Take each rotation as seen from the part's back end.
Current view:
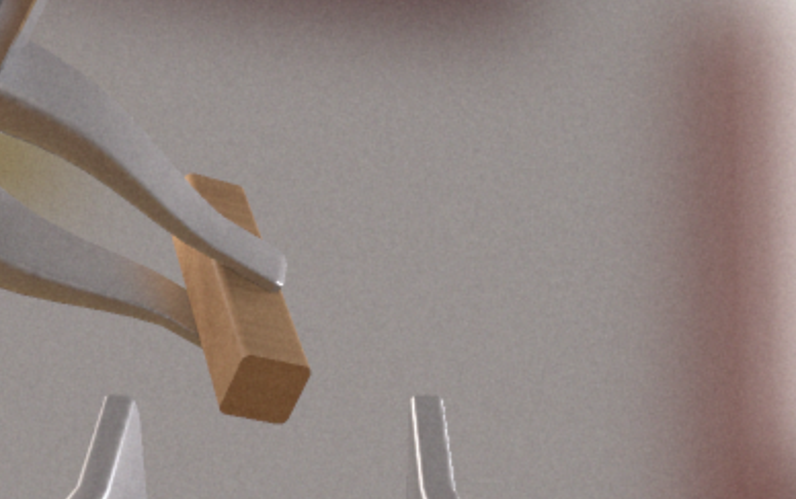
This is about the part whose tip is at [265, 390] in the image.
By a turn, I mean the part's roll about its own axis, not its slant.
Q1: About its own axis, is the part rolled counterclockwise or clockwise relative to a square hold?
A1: Clockwise
